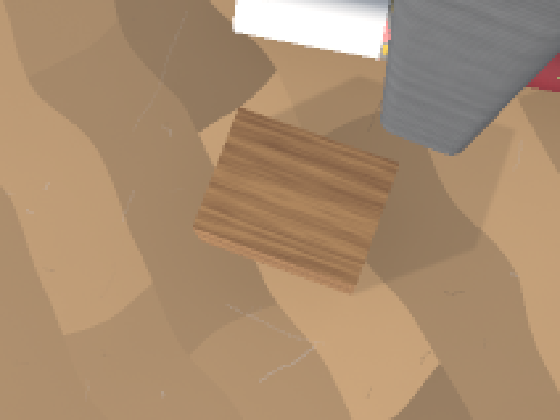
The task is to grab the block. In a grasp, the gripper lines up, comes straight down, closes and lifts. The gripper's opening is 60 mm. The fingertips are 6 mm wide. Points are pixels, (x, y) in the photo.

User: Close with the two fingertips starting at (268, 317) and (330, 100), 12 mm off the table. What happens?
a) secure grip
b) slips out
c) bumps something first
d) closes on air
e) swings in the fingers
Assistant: a
